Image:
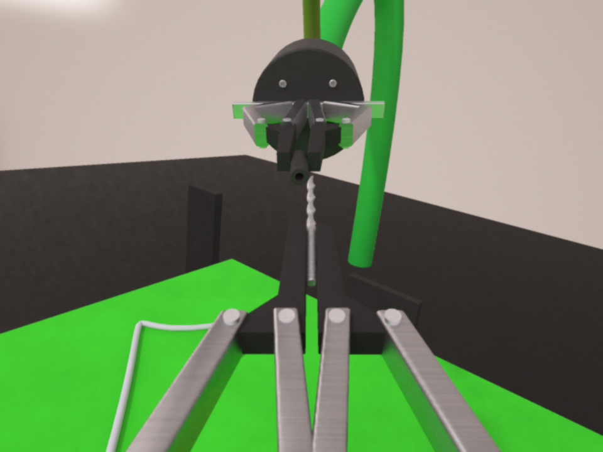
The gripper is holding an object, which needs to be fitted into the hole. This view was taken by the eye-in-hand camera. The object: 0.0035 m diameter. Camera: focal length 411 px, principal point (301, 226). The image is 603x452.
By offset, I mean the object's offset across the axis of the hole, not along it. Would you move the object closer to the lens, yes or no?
No
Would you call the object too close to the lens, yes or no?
Yes
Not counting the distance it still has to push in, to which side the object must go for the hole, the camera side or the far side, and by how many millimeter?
To the far side, 2.2 mm.
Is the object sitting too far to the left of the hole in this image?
No
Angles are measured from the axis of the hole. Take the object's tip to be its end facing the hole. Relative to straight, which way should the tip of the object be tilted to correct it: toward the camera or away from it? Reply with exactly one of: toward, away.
away
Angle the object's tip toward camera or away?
away
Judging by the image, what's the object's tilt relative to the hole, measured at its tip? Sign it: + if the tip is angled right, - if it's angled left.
1.8°
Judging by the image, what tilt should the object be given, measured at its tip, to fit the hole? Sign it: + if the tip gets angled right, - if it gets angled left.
-1.8°
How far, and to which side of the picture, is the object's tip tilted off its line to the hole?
1.8° to the right
